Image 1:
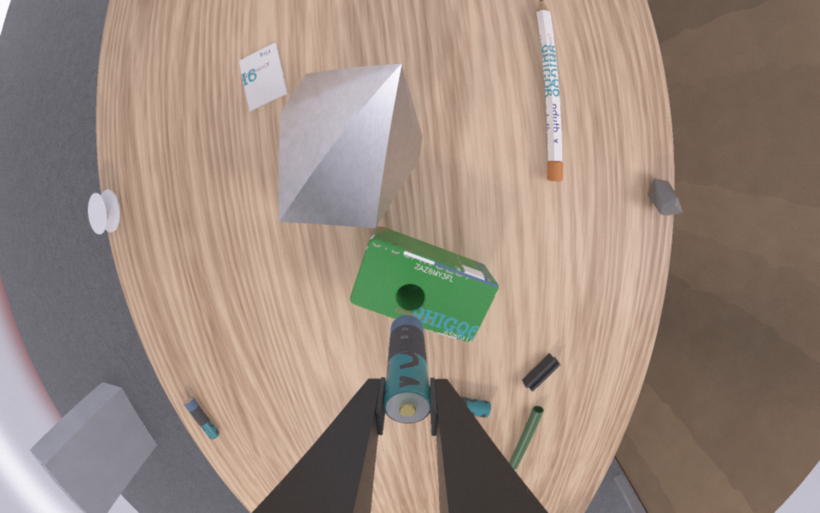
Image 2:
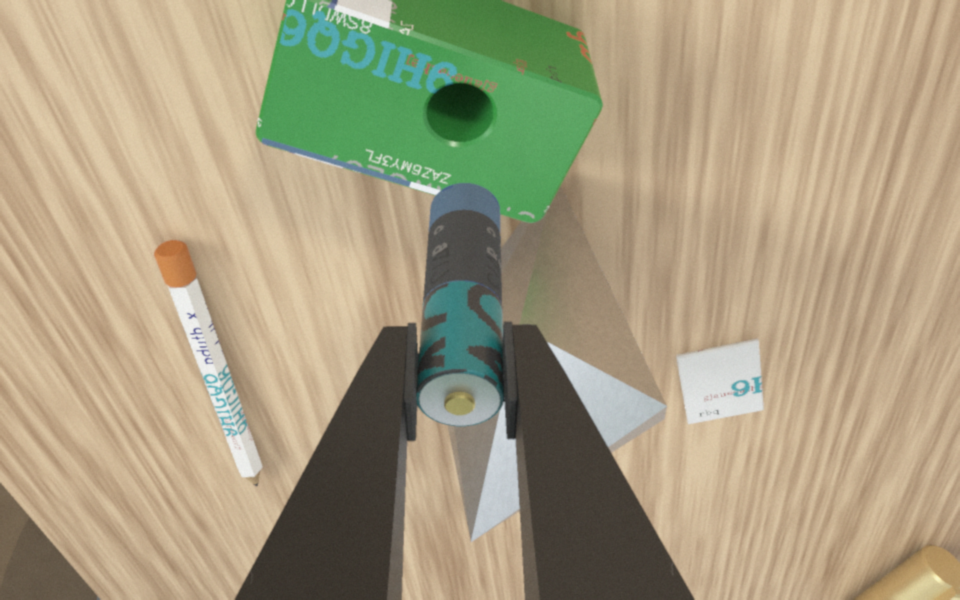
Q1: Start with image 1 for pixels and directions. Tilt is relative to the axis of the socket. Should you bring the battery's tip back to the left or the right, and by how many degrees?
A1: The right, 2°
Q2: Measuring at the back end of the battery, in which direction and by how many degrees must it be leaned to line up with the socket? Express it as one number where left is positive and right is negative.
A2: +2°
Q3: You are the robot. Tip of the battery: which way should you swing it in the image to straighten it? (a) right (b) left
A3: a
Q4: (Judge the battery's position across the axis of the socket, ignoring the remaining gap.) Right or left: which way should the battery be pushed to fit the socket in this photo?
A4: It should be pushed to the right.
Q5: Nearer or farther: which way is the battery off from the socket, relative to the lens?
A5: Nearer
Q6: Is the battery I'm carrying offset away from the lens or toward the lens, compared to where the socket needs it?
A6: It's offset toward the lens.
